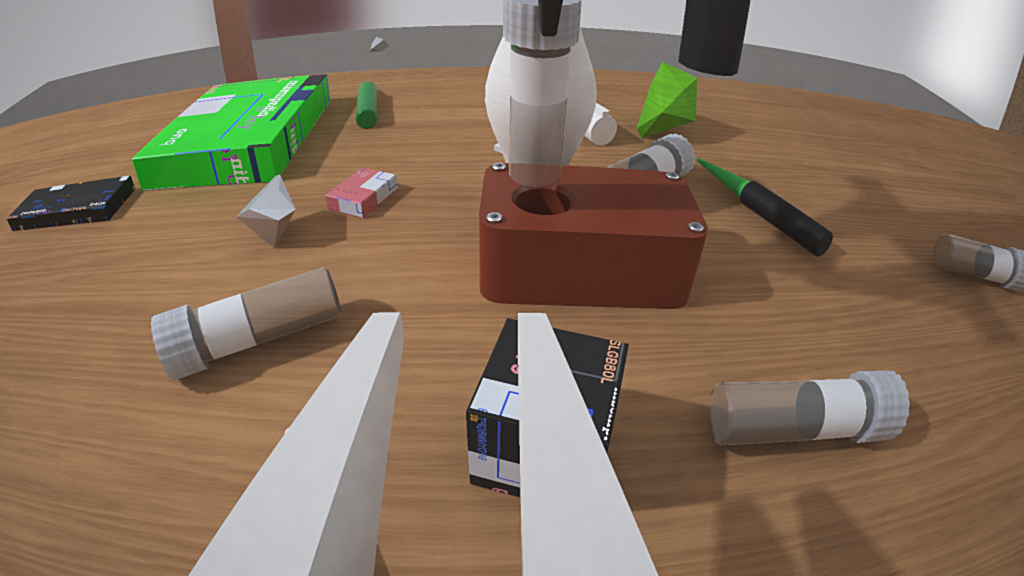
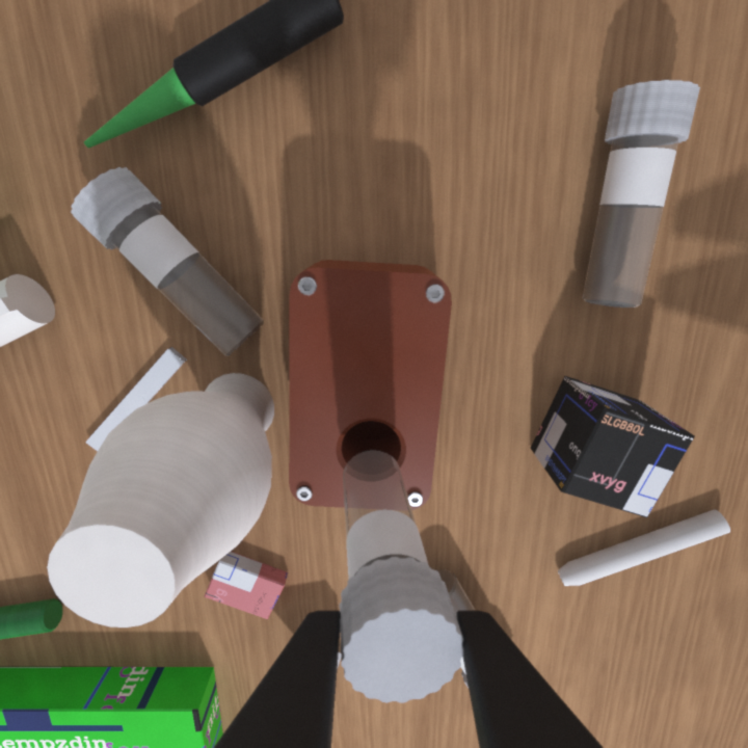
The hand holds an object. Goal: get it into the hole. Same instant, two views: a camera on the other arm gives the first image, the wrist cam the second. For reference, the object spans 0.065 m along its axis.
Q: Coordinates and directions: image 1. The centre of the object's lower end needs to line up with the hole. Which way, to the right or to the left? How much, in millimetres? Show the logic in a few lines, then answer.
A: Tip at (534, 174), hole at (543, 198)
Gap along the axis ≈ 9.6 mm
Pushed straight in, it lands at (533, 198)
Its miss has a component of 10.0 px to the left
Scale that way ≈ 2.74 px/mm
Offset = 10.0 / 2.74 = 3.6 mm
So: Right, 3.6 mm
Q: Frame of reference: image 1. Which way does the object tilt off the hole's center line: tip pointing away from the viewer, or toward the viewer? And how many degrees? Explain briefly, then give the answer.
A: Tip at (534, 174)
50 mm back along its center line: (540, 41)
If it were straight, that would be at (541, 37)
The difference has a component of 3.6 px toward the viewer
At about 0.73 px/mm, that's 3.6 / 0.73 = 4.9 mm
Its rear end leans asin(4.9 / 50) = 6° that way, so its tip points away from the viewer
So: Away, 6°
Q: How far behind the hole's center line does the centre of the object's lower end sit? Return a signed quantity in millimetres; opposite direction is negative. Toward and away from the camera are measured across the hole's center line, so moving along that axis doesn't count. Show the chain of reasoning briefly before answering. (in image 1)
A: Image 1: tip at (534, 174), hole at (543, 198)
Image 2: tip at (371, 475), hole at (371, 450)
Let g be the gap along the axis, d the offset away from image 1's camera, and s the offset to the right in image 1
s ≈ -3.6 mm
In image 1 it looks 8.0 mm out along the axis: 0.87 g + 0.5 d + 0.01 s = 8.0
In image 2 it looks 0.2 mm across the axis (right is positive): -1.0 d + 0.1 s = 0.2
Solving: g = 9.6 mm, d = -0.6 mm
So: -0.6
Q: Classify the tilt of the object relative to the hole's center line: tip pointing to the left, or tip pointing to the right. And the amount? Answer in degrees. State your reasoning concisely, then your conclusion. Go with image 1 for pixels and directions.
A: Tip at (534, 174)
50 mm back along its center line: (540, 41)
If it were straight, that would be at (541, 37)
The difference has a component of 0.8 px to the left
At about 3.22 px/mm, that's 0.8 / 3.22 = 0.2 mm
Its rear end leans asin(0.2 / 50) = 0° that way
So: 0°
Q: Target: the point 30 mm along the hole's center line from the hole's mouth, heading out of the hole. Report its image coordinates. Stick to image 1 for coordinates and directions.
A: (548, 122)
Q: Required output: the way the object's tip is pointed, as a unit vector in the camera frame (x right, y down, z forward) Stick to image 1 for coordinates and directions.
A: [-0.01, 0.71, 0.71]
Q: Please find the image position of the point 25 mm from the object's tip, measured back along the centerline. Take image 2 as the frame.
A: (380, 523)
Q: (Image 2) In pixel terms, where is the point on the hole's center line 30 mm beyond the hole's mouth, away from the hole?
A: (370, 501)
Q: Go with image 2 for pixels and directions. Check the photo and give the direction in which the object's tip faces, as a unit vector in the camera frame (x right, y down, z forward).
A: [-0.10, -0.32, 0.94]
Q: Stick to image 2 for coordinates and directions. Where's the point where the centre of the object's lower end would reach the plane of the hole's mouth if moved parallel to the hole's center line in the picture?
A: (371, 460)
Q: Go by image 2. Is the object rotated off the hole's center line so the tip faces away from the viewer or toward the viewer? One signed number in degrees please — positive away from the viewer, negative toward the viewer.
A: -1
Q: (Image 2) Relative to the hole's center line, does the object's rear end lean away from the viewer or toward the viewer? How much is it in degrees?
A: Away, 1°
